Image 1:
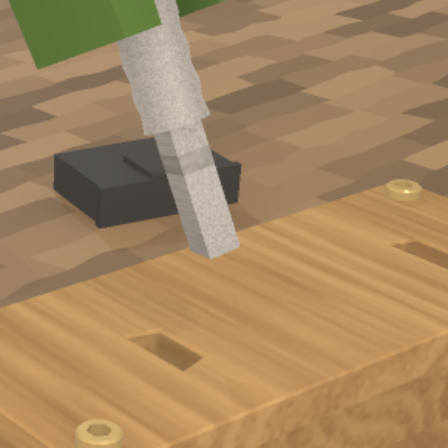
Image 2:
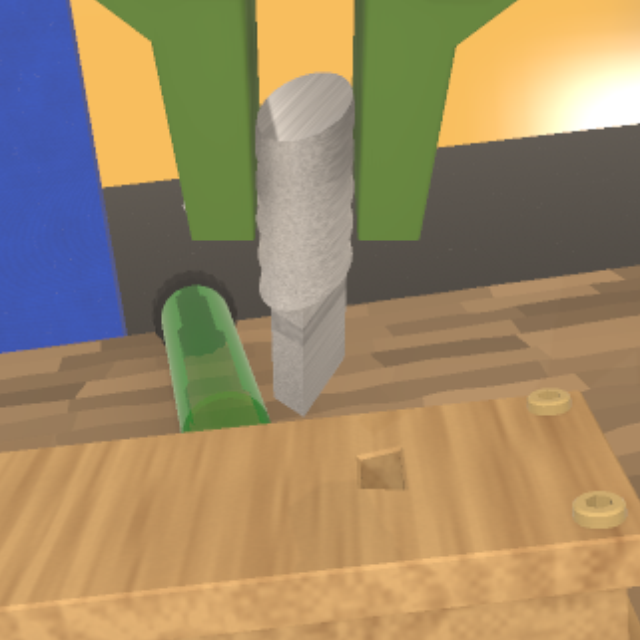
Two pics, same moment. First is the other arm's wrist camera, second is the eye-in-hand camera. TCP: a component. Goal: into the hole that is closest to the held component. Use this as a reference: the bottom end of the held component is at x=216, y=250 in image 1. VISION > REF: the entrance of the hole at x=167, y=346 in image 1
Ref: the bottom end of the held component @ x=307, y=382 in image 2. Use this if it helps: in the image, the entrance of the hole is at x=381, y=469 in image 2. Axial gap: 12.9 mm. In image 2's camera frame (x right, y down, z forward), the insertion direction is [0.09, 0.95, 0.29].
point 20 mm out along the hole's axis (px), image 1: x=177, y=215
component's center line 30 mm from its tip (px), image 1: x=150, y=41
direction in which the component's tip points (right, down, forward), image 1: [0.34, 0.92, 0.21]
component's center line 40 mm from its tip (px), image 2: x=305, y=106
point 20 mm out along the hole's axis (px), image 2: x=365, y=321
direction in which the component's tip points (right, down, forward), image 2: [-0.06, 0.75, 0.66]
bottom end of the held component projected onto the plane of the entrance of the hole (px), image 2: x=319, y=476
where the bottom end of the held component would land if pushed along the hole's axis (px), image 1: x=208, y=331

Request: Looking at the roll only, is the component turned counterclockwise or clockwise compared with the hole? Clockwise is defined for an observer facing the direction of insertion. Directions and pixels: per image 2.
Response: clockwise

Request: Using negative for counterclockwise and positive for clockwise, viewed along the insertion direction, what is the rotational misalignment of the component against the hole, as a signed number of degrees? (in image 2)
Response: +27°

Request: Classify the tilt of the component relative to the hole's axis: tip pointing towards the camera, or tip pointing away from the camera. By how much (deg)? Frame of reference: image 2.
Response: away, 25°

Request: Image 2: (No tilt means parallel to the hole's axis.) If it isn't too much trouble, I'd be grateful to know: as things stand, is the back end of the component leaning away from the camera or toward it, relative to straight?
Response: Toward

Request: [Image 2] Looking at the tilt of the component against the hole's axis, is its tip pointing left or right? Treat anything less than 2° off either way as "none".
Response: left

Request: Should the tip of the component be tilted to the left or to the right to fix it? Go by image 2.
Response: The tip should be tilted to the right.

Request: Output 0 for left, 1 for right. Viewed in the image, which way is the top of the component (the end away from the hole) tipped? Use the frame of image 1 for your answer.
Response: 0

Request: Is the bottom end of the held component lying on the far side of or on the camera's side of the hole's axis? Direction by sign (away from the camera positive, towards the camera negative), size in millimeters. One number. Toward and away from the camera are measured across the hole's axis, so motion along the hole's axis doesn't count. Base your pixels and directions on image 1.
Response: +5.6
